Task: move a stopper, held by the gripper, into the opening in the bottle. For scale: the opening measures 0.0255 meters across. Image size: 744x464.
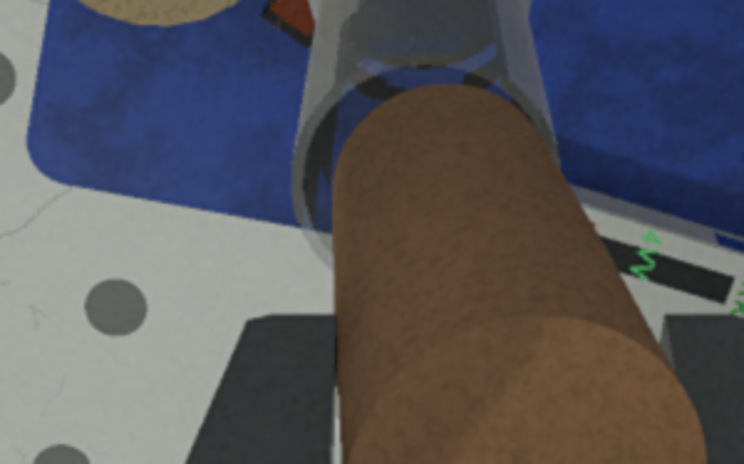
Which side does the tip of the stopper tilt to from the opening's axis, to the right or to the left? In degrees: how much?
left, 6.2°

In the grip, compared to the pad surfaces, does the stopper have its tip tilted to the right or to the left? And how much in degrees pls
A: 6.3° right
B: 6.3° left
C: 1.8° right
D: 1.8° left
B

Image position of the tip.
(442, 188)

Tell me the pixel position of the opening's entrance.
(426, 182)

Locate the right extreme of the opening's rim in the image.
(549, 177)

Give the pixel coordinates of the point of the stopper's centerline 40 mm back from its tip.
(513, 436)

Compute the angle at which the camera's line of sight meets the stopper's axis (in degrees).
27.4°

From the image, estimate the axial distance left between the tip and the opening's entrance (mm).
2.6 mm

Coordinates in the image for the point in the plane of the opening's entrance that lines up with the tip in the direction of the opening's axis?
(441, 177)

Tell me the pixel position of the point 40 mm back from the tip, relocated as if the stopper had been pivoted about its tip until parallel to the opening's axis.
(455, 438)
